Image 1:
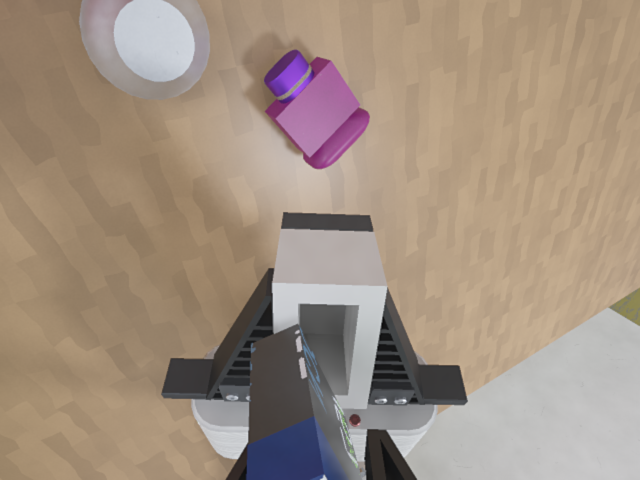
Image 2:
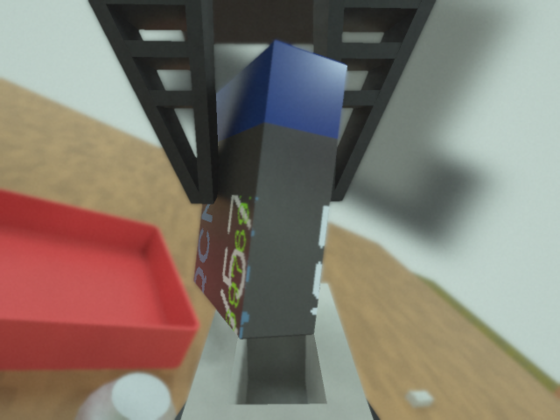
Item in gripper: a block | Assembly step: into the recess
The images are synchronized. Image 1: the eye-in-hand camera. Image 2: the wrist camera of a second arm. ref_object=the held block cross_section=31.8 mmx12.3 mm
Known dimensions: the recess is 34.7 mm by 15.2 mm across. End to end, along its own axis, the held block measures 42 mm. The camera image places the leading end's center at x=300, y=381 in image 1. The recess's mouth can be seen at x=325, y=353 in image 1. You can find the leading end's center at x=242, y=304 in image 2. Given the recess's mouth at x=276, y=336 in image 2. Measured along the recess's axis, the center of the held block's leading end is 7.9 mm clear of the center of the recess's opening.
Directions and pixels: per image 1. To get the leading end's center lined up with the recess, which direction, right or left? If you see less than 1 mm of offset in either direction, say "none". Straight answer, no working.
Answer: right

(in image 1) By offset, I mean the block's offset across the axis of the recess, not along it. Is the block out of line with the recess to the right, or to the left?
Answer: left

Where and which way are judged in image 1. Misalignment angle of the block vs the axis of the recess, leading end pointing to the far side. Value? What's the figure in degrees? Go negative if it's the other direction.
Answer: +13

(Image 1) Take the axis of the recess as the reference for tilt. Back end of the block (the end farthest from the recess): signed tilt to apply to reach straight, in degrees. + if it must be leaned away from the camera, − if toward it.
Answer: 13°

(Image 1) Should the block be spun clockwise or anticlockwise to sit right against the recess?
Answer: clockwise

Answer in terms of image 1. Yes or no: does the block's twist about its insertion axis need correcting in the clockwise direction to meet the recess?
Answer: Yes

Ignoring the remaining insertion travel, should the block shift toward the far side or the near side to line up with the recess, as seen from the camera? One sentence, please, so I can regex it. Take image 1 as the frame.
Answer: It should shift toward the near side.

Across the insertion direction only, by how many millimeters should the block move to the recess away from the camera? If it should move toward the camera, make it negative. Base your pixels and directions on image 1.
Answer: -1.4 mm

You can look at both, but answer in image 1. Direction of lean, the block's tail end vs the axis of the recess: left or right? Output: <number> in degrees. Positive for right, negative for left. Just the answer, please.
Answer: +8

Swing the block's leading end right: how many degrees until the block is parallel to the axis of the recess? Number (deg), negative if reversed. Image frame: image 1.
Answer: +8

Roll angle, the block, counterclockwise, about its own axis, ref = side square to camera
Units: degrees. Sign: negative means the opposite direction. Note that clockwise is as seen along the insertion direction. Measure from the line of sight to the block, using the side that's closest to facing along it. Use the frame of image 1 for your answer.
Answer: +16

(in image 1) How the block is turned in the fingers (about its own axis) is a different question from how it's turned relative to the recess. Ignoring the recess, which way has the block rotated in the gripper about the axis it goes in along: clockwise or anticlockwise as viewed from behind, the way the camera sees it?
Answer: anticlockwise

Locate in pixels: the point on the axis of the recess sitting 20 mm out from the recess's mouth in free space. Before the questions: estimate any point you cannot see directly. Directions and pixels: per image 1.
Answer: x=326, y=420

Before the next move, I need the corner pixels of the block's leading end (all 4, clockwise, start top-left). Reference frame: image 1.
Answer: x=251, y=343, x=297, y=322, x=344, y=415, x=303, y=433

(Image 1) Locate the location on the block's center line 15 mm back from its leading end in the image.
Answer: x=307, y=425

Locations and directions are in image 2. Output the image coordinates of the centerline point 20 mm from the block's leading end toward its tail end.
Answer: x=255, y=198

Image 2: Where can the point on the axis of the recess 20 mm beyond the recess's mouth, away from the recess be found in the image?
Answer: x=275, y=240

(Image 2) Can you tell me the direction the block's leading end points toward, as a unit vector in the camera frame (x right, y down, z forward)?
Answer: [-0.12, 0.99, 0.03]

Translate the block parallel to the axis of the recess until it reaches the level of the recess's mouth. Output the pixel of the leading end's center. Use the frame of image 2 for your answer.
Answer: x=243, y=341

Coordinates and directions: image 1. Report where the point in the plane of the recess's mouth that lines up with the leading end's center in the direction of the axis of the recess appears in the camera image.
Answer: x=301, y=357
